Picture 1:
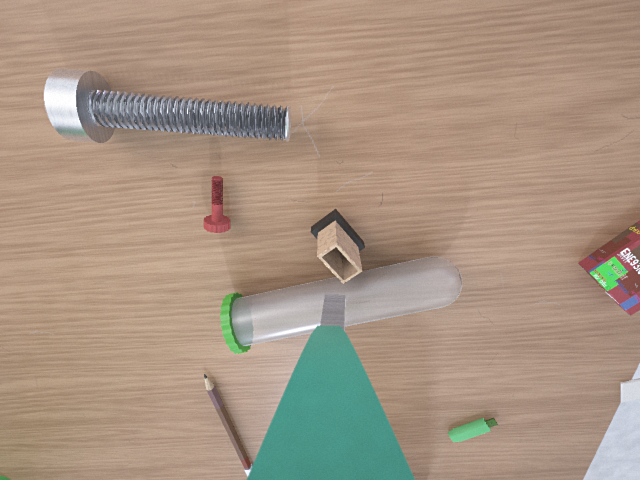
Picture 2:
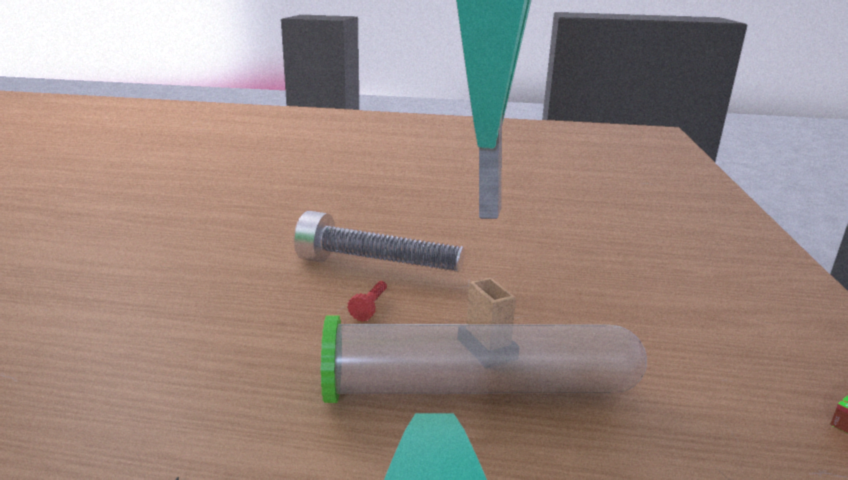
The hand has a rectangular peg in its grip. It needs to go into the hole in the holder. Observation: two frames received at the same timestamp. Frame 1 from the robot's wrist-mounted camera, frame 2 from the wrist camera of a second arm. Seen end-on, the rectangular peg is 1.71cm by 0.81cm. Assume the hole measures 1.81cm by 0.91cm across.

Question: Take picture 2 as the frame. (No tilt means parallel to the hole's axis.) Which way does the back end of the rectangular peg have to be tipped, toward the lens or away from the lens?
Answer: Toward the lens
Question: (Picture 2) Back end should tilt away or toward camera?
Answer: toward
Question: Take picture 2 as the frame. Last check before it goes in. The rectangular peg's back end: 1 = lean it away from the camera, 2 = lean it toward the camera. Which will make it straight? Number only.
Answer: 2
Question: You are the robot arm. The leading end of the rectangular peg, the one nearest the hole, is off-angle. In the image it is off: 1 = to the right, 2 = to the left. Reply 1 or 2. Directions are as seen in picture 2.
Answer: 1
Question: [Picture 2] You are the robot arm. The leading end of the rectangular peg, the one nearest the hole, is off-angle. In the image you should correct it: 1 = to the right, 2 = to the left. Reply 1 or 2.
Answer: 2
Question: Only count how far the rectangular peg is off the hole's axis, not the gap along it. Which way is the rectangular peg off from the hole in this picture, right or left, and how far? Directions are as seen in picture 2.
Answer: Left, 3.5 mm
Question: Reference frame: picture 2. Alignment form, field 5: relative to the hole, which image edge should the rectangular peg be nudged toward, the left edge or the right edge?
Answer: Right edge
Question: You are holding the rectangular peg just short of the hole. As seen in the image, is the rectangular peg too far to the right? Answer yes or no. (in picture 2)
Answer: No
